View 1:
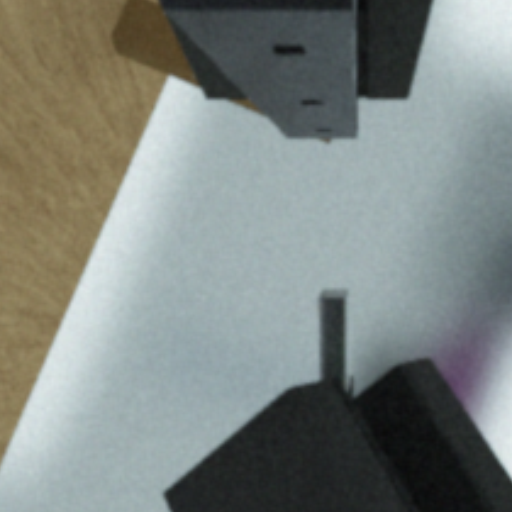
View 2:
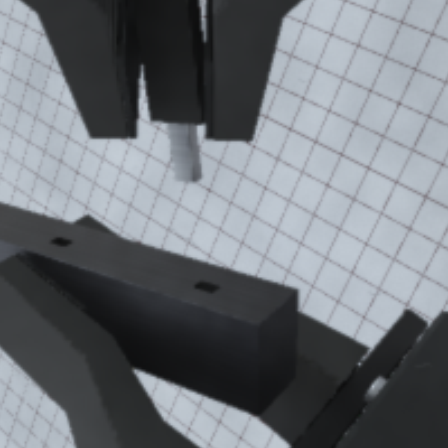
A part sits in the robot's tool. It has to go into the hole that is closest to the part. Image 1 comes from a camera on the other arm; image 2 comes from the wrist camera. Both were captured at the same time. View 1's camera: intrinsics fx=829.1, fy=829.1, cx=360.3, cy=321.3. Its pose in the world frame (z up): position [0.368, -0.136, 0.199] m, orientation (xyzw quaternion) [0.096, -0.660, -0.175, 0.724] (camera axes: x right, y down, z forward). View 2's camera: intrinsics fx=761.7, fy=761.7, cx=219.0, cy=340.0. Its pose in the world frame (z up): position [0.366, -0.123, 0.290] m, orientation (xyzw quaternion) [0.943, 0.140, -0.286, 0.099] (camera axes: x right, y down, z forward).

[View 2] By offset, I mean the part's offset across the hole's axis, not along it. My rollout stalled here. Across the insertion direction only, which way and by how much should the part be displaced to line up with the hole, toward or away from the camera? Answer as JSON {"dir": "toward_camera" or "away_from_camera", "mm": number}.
{"dir": "away_from_camera", "mm": 3}
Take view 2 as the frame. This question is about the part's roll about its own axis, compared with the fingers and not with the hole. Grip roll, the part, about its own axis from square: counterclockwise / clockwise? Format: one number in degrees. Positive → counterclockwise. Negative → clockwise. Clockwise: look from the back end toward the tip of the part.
-32
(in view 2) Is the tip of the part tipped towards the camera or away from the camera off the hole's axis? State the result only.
Towards
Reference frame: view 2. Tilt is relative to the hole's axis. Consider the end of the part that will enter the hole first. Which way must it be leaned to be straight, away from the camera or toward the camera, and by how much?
Away from the camera, 3°
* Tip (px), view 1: (334, 292)
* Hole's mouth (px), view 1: (288, 49)
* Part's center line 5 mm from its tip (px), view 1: (334, 352)
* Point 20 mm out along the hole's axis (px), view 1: (291, 304)
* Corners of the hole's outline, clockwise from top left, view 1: (269, 44), (303, 44), (306, 54), (274, 54)
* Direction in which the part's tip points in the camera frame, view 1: [0.00, -0.98, -0.22]
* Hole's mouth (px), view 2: (206, 286)
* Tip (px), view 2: (188, 179)
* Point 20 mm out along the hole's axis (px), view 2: (202, 164)
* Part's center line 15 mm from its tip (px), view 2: (174, 67)
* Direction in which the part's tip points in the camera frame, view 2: [0.10, 0.85, 0.51]
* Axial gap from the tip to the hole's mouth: 0.019 m
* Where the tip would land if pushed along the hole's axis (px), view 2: (194, 296)
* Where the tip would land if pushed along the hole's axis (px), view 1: (333, 49)
